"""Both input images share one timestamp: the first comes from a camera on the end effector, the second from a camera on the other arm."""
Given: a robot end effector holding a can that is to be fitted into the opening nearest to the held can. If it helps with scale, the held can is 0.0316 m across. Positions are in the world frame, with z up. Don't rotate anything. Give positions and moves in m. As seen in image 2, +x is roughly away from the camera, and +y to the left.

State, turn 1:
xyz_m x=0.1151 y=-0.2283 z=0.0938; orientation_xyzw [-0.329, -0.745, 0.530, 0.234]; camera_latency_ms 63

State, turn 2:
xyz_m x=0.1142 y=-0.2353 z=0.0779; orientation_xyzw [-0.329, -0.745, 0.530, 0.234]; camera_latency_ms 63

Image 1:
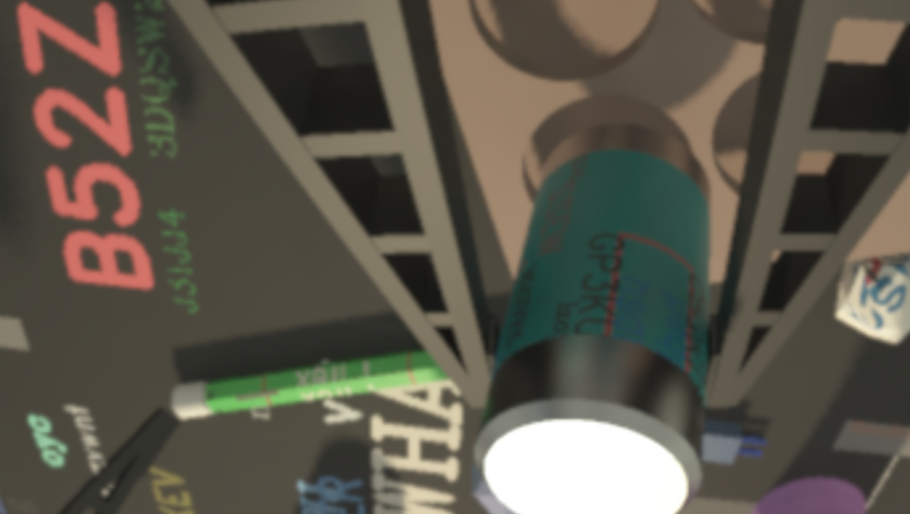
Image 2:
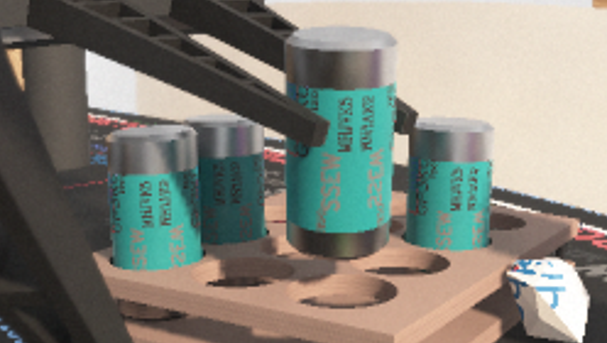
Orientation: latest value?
[-0.329, -0.745, 0.530, 0.234]
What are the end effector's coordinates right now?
x=0.1142 y=-0.2353 z=0.0779
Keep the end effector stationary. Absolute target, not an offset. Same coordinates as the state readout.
x=0.1142 y=-0.2353 z=0.0779
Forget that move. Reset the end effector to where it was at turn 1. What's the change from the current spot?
x=0.0009 y=0.0070 z=0.0159
